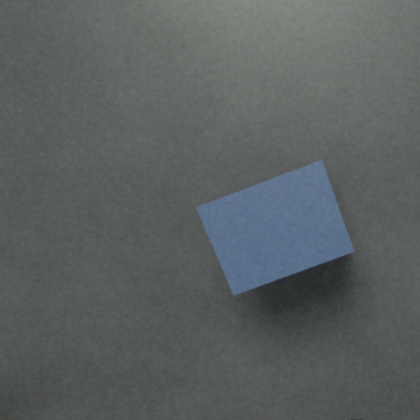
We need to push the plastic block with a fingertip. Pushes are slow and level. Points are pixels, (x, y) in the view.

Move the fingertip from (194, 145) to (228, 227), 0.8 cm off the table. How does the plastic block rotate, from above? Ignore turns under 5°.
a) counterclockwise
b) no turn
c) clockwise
a
